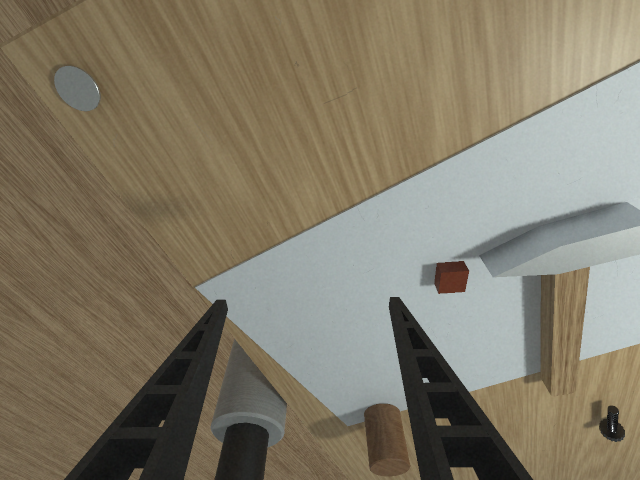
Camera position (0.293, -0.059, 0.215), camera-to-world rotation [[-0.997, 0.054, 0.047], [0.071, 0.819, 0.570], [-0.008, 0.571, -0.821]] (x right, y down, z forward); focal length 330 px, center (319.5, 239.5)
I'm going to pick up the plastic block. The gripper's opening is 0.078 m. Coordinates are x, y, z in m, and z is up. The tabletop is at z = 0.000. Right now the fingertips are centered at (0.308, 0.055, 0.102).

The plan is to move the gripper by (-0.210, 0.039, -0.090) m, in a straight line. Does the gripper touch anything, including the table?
Yes
